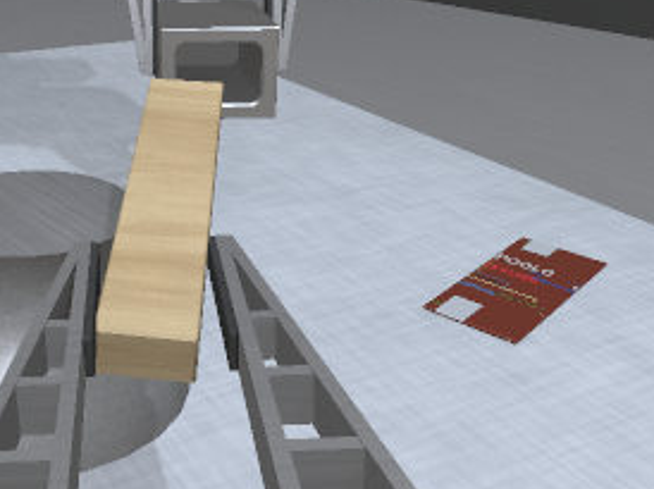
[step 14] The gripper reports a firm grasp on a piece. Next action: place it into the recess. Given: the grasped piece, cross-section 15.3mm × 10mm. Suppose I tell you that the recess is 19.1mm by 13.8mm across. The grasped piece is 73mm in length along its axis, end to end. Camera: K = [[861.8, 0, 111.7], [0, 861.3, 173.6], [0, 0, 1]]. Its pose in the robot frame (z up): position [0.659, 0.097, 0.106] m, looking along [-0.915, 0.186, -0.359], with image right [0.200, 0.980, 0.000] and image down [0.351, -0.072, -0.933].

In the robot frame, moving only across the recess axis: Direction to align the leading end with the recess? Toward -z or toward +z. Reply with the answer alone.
+z

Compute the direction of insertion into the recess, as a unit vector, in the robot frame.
[-0.98, 0.21, -0.03]

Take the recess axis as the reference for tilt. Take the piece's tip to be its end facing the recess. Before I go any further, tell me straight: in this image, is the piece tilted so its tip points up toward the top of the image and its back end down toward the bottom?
Yes

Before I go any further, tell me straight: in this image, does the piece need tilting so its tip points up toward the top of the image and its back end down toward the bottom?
No

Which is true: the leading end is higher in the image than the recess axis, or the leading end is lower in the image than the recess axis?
Lower

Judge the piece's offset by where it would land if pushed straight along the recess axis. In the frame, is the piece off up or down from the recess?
down

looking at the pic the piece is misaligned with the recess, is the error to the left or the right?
to the left

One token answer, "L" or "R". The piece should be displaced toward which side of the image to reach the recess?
R

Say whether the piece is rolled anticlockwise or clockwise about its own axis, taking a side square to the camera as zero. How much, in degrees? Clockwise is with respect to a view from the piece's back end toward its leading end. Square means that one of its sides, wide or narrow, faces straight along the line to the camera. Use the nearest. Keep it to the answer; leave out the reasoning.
Anticlockwise, 6°

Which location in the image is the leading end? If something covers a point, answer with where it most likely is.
(186, 99)

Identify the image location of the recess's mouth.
(219, 74)

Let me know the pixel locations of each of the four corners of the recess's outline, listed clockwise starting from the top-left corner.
(176, 44), (263, 43), (261, 103), (176, 105)

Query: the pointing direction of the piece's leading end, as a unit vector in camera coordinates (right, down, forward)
[0.15, -0.59, 0.79]

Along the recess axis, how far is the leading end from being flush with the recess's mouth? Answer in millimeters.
Unclear from nearly end-on: roughly 3 to 23 mm. A side view would help.

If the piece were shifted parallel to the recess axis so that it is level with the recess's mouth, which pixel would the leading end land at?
(183, 88)

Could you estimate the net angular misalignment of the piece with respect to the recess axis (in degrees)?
19°
